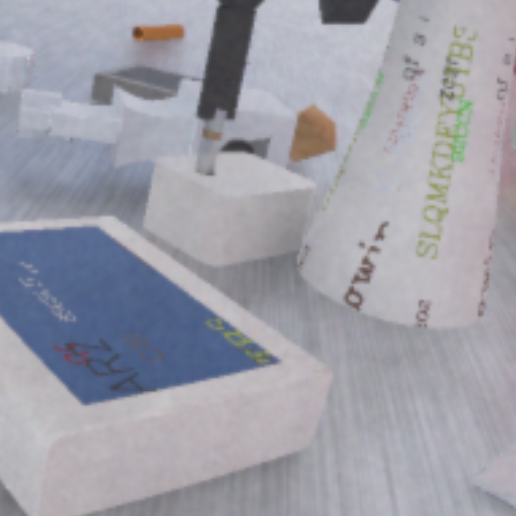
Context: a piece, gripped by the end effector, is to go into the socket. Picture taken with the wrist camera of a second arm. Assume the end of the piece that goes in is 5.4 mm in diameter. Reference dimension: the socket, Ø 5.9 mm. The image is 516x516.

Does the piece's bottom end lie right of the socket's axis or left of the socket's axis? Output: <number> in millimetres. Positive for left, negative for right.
0.1
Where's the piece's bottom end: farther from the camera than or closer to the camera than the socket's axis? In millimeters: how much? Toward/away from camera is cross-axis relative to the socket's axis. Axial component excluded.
Can't tell exactly from this view: probably between 9.0 mm closer and 3.0 mm farther. A closer look or another angle would help.
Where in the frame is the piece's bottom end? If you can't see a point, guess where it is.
(204,171)
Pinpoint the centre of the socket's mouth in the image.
(204,171)
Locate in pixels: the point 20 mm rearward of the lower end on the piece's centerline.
(219,99)
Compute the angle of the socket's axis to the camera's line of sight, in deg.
74
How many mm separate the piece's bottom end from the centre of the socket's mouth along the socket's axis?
0.2 mm
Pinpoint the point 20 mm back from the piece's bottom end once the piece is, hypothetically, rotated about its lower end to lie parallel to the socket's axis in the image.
(219,99)
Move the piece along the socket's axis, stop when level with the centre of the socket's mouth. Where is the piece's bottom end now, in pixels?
(204,171)
